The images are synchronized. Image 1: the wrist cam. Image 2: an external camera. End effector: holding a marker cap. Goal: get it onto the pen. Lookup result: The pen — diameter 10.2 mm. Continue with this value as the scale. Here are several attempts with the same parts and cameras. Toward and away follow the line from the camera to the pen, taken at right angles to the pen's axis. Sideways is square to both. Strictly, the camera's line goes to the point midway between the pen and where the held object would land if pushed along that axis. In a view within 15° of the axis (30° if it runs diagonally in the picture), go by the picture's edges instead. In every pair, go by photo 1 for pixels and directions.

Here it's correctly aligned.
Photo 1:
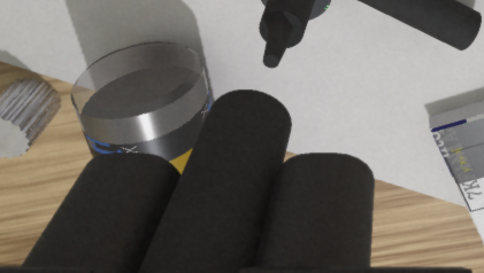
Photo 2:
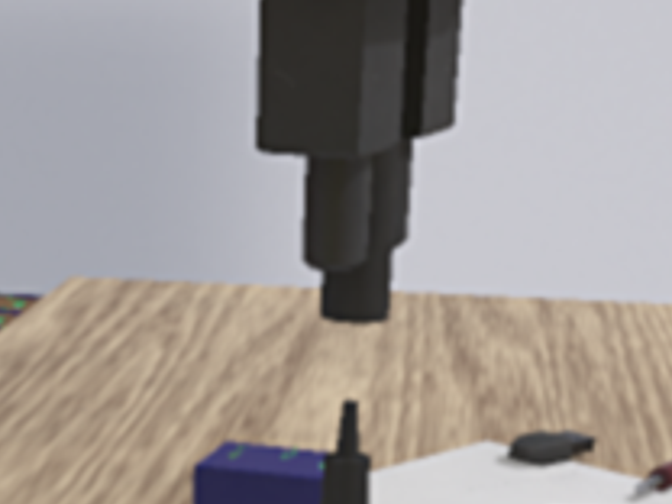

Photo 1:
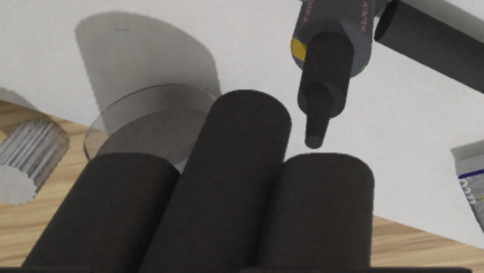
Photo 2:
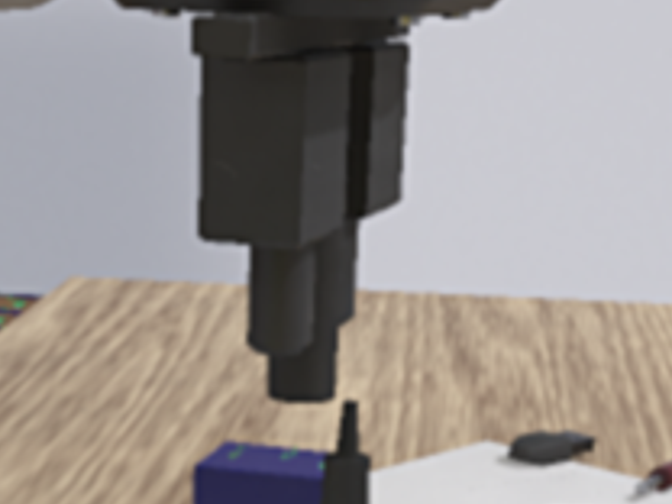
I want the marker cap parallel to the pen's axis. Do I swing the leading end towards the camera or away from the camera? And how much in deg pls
0 degrees
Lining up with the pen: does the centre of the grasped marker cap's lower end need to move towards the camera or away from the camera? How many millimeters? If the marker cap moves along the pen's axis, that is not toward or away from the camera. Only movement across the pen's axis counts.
4.1 mm away
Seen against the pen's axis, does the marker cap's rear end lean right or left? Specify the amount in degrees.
0 degrees
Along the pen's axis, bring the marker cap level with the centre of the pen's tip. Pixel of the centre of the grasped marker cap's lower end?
[254, 111]

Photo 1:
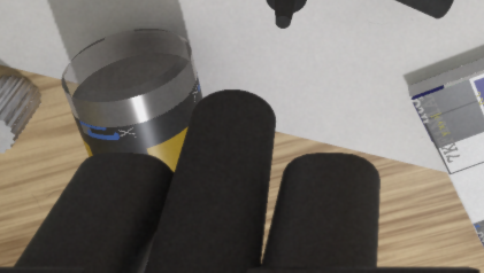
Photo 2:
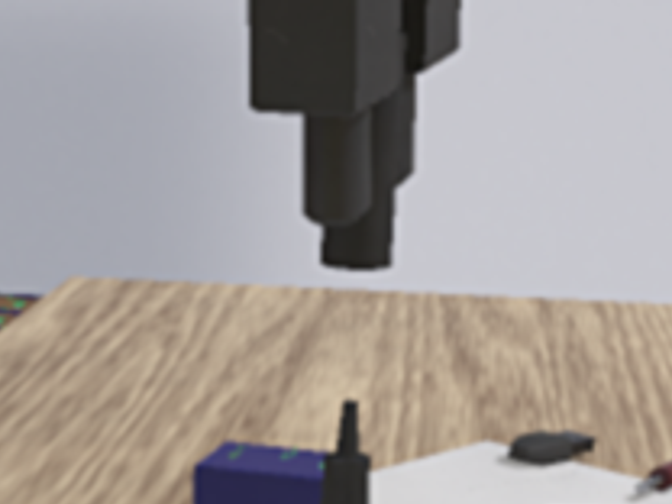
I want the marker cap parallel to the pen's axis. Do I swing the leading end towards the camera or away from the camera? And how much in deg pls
0 degrees
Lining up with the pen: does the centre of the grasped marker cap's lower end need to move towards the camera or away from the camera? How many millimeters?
3.1 mm towards
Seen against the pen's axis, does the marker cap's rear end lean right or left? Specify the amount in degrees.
0 degrees
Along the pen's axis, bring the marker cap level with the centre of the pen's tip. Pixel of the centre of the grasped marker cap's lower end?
[253, 30]
